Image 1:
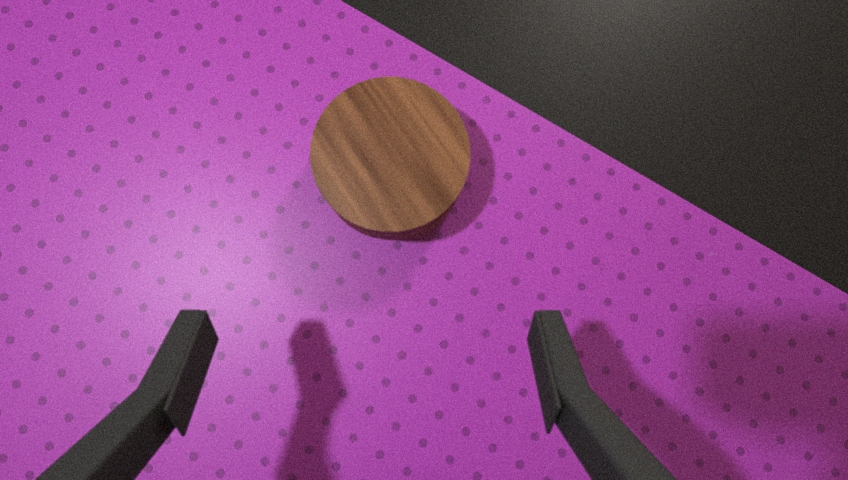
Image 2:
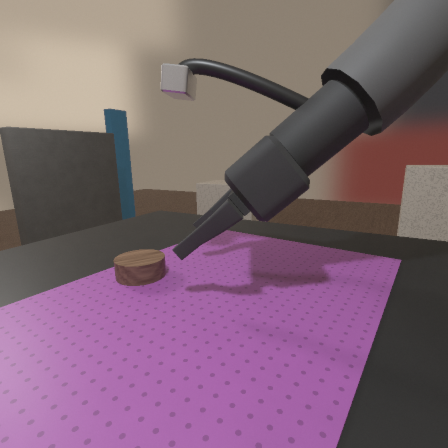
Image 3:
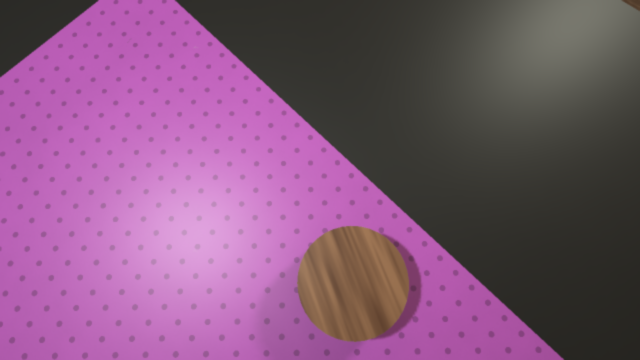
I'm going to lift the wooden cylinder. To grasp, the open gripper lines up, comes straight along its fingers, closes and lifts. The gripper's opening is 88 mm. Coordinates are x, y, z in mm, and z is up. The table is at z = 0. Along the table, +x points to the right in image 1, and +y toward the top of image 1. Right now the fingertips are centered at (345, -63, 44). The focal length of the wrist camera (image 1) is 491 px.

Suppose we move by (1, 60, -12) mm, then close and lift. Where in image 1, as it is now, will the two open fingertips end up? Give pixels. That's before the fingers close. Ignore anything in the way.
(242, 129) and (519, 132)

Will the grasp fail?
Yes
